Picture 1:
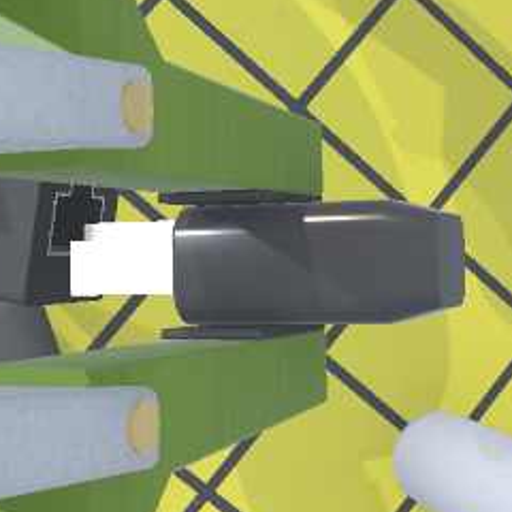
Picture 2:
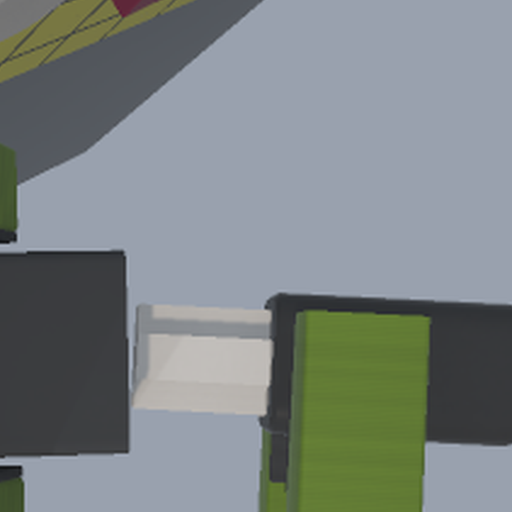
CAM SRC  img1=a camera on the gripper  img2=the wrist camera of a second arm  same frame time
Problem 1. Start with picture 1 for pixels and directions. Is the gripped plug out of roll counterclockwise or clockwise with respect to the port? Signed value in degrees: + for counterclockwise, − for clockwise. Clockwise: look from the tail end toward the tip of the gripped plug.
0

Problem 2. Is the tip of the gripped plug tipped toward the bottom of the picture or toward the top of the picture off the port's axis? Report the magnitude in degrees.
10° down

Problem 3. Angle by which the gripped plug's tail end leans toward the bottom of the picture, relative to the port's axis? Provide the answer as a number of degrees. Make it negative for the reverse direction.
-10

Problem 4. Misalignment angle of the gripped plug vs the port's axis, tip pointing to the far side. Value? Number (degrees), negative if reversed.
5

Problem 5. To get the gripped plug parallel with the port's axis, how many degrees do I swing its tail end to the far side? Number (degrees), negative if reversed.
5
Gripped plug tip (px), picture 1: [94, 267]
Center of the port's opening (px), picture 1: [77, 225]
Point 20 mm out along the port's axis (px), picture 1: [221, 249]
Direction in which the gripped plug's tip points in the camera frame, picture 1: [-0.94, 0.02, 0.35]
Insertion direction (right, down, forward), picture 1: [-0.95, -0.16, 0.27]
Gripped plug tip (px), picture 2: [133, 356]
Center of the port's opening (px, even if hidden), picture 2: [110, 352]
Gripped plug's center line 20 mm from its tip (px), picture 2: [311, 365]
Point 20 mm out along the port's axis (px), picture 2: [286, 348]
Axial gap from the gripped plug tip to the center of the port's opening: 4 mm
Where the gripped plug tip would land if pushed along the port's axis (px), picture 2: [102, 356]
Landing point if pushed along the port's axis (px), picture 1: [69, 263]

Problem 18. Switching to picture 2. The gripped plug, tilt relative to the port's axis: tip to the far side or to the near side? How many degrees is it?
10° to the far side

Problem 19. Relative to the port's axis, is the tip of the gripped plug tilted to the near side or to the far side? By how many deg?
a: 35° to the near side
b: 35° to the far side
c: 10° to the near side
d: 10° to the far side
d
